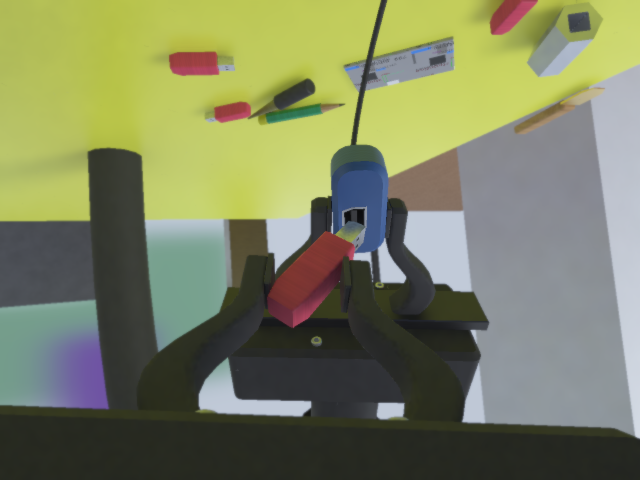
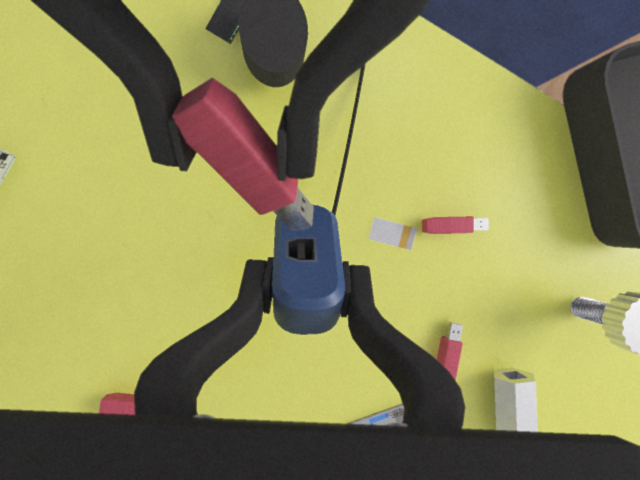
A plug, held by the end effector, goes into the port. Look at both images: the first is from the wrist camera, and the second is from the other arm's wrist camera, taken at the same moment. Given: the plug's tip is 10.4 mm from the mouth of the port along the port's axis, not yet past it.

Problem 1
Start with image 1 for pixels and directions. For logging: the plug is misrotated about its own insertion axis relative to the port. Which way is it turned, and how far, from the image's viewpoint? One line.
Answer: clockwise 7 degrees

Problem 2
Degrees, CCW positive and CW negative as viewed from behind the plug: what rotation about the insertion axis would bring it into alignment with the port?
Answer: 7°

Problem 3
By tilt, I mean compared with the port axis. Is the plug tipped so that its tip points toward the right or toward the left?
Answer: Its tip points toward the right.

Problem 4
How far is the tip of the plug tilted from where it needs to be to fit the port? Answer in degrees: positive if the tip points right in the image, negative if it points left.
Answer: +34°

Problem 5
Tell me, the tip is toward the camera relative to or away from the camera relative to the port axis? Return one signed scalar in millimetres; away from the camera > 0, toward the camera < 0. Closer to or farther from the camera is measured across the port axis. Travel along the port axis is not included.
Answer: -2

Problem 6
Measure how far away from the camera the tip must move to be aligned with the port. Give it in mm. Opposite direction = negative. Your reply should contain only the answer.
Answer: +2

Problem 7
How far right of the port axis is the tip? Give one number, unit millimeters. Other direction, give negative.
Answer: 0

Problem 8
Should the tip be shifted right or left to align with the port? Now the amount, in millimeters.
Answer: 0 mm

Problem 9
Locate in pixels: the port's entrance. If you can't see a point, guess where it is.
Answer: (354, 218)

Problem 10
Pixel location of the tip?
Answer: (356, 230)

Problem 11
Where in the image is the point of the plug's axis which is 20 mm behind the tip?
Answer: (326, 262)

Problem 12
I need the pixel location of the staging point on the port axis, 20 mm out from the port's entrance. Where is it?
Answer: (357, 251)

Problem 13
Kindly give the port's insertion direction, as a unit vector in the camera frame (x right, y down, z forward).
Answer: [0.01, -0.64, 0.77]

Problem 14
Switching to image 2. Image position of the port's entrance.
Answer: (301, 249)

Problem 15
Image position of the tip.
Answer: (302, 220)

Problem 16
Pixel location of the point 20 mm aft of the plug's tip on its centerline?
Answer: (262, 175)

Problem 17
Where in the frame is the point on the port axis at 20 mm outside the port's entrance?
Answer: (303, 200)

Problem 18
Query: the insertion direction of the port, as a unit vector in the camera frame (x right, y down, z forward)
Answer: [-0.07, 0.68, 0.73]

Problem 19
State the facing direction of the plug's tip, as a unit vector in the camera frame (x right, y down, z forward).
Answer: [0.51, 0.56, 0.66]

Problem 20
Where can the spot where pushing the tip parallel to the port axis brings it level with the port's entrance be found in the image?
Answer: (301, 244)

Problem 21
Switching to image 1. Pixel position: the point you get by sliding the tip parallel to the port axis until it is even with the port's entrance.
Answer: (354, 213)

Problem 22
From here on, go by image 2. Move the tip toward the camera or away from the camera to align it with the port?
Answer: toward

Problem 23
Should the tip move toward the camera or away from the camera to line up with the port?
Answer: toward
